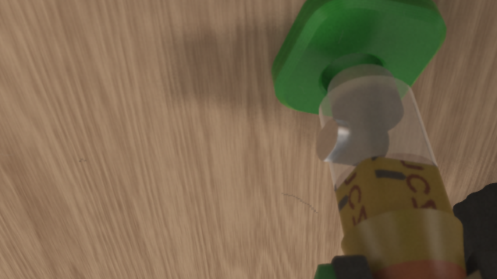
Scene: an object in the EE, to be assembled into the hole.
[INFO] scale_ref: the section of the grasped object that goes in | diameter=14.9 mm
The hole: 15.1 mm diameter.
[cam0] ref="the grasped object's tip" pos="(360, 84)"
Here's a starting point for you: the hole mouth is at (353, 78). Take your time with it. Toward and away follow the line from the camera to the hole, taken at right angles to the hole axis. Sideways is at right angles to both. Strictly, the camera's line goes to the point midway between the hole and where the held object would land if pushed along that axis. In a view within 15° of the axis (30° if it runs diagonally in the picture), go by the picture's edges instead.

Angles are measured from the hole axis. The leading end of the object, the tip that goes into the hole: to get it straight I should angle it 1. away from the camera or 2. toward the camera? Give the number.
1
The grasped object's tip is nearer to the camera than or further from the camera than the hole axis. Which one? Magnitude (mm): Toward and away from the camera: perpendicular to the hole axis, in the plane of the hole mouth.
6 mm nearer
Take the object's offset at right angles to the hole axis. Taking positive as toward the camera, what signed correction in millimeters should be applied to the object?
-6 mm
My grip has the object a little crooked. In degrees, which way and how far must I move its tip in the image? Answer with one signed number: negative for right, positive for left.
2°
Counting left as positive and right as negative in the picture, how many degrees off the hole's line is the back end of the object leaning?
2°
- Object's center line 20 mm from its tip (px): (379, 157)
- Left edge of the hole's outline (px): (323, 87)
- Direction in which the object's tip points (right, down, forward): [-0.02, -0.75, 0.66]
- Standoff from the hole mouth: 8 mm
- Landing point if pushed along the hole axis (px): (352, 60)
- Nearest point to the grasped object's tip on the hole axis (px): (361, 102)
